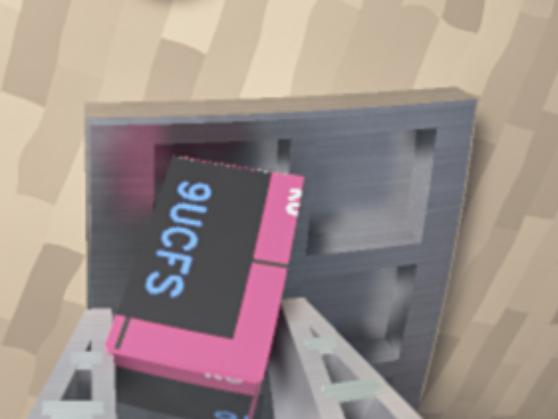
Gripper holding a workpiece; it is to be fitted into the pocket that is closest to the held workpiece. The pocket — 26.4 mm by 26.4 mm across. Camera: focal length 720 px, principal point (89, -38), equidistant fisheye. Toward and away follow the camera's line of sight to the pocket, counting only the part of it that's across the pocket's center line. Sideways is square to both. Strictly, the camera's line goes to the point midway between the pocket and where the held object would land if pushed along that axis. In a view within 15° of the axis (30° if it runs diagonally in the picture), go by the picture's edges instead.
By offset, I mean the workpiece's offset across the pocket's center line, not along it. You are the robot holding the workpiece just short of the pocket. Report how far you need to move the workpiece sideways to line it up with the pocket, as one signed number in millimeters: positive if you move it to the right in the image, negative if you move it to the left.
-2 mm
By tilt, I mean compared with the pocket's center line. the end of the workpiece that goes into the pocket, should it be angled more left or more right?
left
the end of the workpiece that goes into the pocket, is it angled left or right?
right
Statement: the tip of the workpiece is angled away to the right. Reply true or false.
true
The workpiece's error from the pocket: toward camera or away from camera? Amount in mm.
Toward camera, 6 mm.
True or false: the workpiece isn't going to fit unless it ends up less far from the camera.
False
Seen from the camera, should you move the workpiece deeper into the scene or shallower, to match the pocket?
Deeper
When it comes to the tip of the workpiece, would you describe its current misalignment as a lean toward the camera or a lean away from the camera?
Toward
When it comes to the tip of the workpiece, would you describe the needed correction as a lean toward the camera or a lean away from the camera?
Away
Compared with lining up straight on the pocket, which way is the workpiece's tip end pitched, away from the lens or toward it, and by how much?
Toward the lens, 20°
